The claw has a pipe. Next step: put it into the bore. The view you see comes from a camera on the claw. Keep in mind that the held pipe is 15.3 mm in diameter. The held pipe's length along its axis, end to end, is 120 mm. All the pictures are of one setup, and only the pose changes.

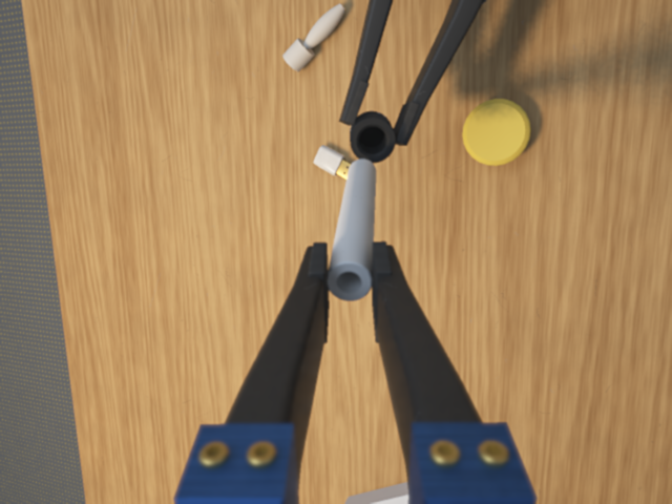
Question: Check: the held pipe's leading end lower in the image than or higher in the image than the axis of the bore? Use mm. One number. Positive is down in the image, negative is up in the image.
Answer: 14.6

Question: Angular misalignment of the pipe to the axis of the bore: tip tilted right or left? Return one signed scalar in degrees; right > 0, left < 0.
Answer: 4

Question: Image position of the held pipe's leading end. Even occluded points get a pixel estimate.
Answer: [362, 172]

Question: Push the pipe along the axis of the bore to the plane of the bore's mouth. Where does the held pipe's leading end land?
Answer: [361, 166]

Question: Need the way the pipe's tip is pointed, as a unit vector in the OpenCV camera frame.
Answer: [0.08, -0.44, 0.89]

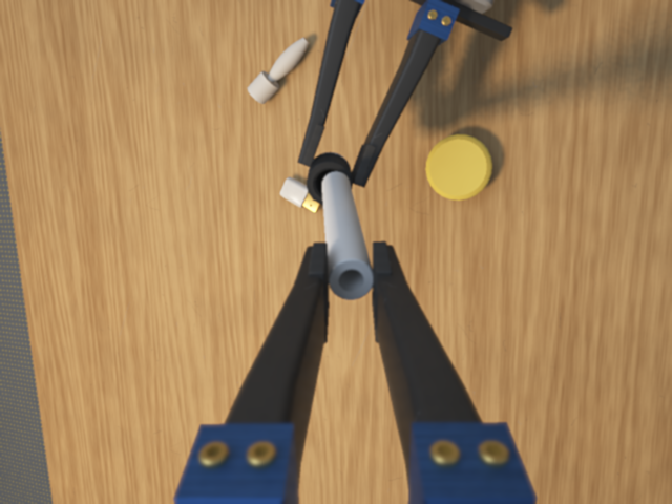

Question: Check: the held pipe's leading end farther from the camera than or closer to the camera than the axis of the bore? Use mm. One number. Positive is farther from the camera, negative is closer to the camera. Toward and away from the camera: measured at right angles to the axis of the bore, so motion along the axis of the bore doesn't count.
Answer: 0.5

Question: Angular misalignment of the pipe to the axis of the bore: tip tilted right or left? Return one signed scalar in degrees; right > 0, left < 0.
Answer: -2

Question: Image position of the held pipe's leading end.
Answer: [336, 185]

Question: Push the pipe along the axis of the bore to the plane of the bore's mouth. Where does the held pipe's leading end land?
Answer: [336, 185]

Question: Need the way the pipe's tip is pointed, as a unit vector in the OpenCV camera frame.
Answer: [-0.04, -0.38, 0.92]

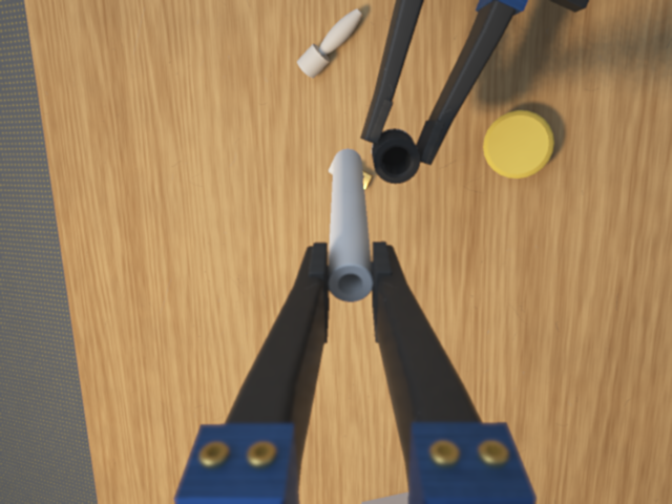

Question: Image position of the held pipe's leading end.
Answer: [347, 162]

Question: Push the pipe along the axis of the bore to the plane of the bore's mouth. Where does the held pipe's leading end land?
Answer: [347, 162]

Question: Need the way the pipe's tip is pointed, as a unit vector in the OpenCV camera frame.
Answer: [0.01, -0.49, 0.87]

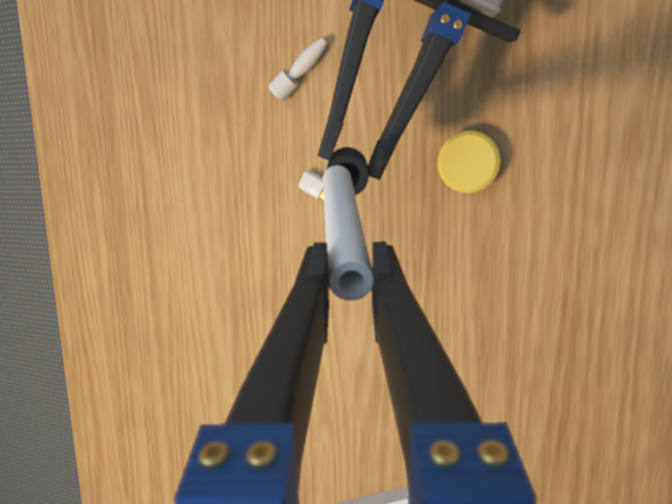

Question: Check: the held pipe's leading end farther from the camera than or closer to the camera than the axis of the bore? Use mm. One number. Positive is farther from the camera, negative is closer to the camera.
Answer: -5.0

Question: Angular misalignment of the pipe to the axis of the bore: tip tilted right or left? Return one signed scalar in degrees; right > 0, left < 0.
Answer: -3

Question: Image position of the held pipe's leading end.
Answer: [336, 179]

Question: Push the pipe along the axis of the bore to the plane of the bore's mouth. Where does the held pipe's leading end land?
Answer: [337, 168]

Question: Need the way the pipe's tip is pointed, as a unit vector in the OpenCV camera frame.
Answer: [-0.04, -0.41, 0.91]

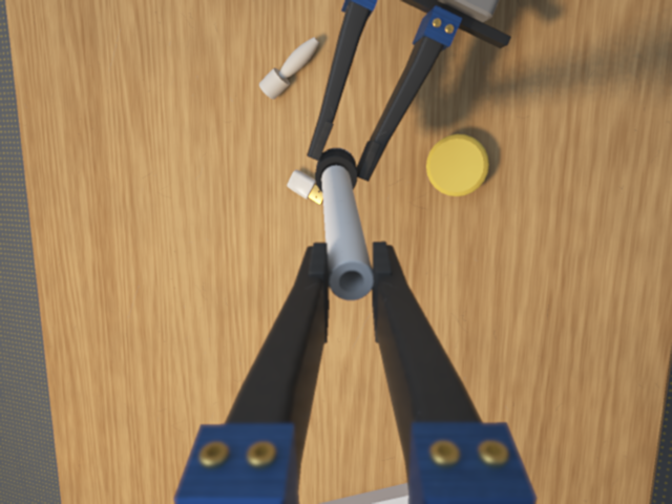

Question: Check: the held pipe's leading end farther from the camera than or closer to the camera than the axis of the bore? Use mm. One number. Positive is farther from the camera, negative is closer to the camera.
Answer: -5.5

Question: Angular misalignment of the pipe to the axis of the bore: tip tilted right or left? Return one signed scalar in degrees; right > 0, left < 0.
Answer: -3

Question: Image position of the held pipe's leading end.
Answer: [335, 179]

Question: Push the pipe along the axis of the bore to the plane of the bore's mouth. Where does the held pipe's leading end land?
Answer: [336, 168]

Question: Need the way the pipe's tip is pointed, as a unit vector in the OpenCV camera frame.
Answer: [-0.04, -0.41, 0.91]

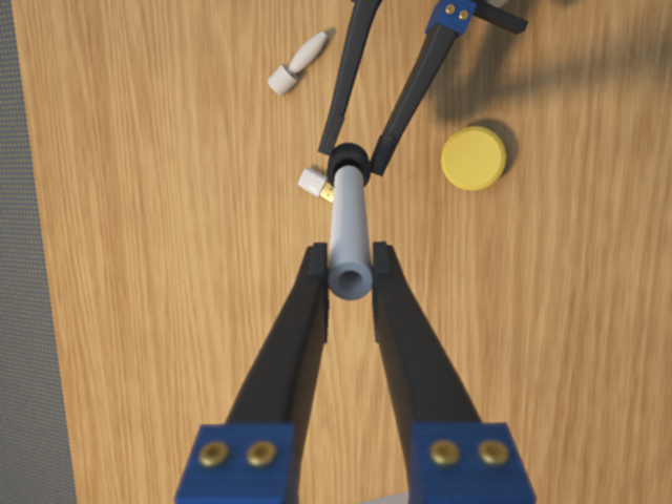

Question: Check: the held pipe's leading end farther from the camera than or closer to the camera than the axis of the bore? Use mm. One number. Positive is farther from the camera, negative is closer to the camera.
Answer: 0.0

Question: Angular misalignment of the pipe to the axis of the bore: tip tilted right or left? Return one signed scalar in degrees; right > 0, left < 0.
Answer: 0

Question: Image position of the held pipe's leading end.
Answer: [348, 179]

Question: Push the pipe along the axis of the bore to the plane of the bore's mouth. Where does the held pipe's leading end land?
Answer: [348, 173]

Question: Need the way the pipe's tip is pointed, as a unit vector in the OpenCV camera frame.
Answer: [0.02, -0.41, 0.91]

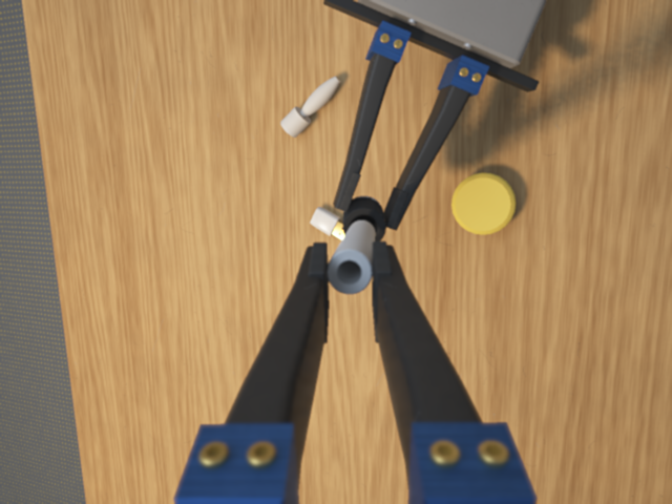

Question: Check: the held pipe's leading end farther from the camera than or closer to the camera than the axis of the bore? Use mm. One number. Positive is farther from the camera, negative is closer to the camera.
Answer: -1.8

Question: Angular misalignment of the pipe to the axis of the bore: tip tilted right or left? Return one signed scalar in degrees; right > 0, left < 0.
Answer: 2

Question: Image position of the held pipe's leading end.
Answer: [361, 233]

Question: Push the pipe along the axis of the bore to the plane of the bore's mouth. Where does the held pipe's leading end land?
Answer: [361, 225]

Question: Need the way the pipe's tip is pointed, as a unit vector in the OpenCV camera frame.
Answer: [0.08, -0.14, 0.99]

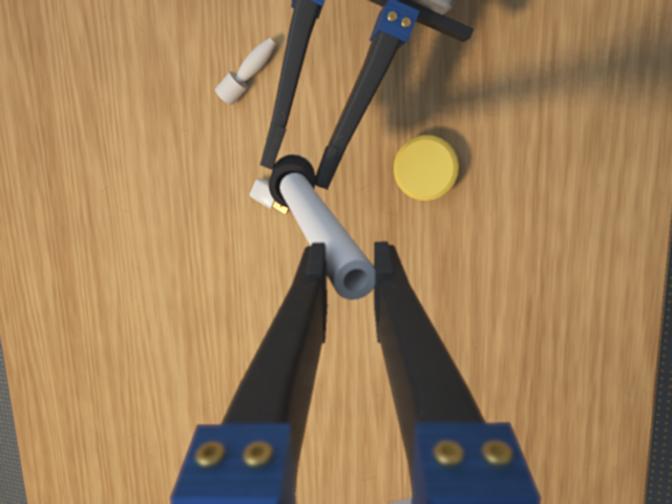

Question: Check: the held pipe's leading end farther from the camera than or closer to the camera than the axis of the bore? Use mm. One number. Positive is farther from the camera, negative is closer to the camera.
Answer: -0.6

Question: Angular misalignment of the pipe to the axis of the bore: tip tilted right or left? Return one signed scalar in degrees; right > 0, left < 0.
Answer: -12

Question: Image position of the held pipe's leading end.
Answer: [294, 187]

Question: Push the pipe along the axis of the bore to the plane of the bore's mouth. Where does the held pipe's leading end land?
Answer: [294, 186]

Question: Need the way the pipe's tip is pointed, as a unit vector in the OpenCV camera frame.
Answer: [-0.24, -0.37, 0.90]
